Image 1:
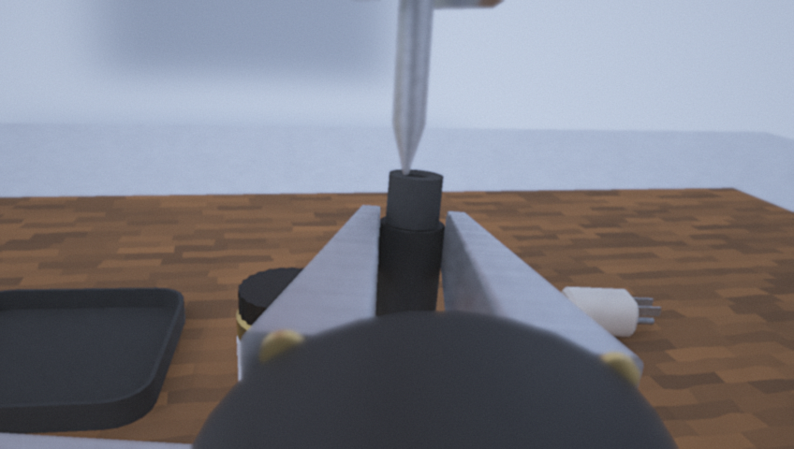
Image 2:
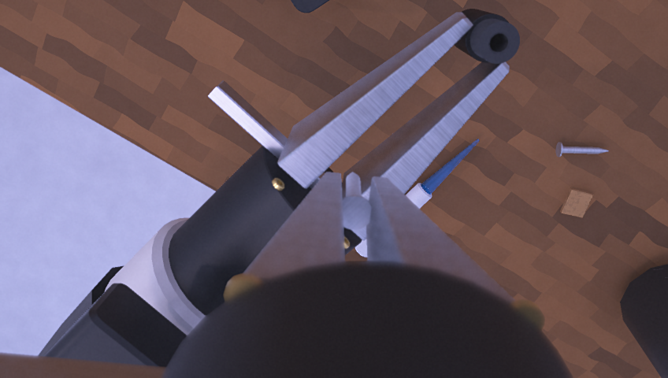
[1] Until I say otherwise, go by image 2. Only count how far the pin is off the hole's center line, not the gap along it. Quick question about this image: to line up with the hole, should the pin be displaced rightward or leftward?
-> It should be displaced rightward.
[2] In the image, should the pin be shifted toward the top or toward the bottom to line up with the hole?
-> Toward the top
